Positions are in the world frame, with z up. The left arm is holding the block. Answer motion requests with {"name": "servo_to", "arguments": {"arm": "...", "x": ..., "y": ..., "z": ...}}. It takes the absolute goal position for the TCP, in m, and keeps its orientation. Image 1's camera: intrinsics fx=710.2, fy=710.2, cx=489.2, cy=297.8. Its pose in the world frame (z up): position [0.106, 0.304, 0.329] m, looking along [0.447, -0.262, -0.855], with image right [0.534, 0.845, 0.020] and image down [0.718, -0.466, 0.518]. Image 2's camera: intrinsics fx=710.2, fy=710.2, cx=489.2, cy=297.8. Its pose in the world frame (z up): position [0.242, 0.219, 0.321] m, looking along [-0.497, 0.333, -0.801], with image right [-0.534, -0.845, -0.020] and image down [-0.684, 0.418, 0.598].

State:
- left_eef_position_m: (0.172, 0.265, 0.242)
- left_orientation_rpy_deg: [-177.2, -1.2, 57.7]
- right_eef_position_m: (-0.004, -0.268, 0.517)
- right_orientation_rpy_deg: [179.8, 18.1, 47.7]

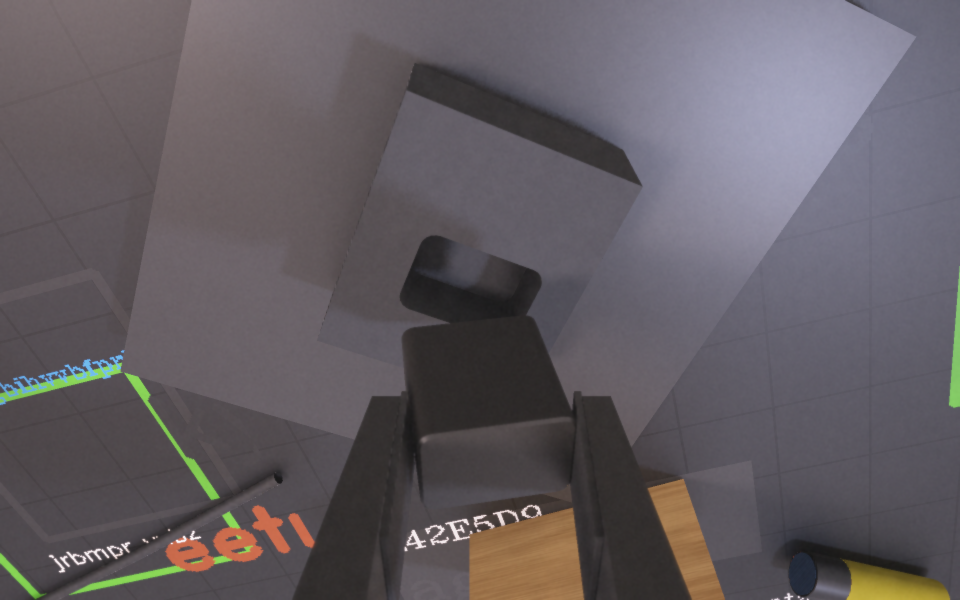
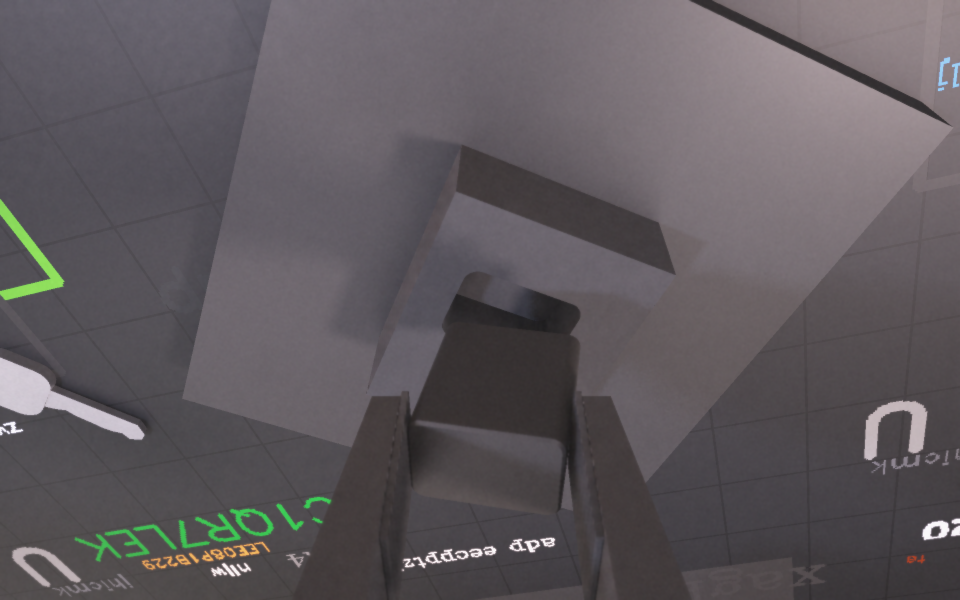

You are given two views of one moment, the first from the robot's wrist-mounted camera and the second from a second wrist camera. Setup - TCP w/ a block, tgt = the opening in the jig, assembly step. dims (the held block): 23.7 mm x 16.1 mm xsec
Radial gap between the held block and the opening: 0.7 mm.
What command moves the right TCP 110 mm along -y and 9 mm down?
{"name": "servo_to", "arguments": {"arm": "right", "x": -0.004, "y": -0.378, "z": 0.508}}
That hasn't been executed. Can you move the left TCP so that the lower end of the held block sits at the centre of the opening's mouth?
{"name": "servo_to", "arguments": {"arm": "left", "x": 0.169, "y": 0.267, "z": 0.225}}
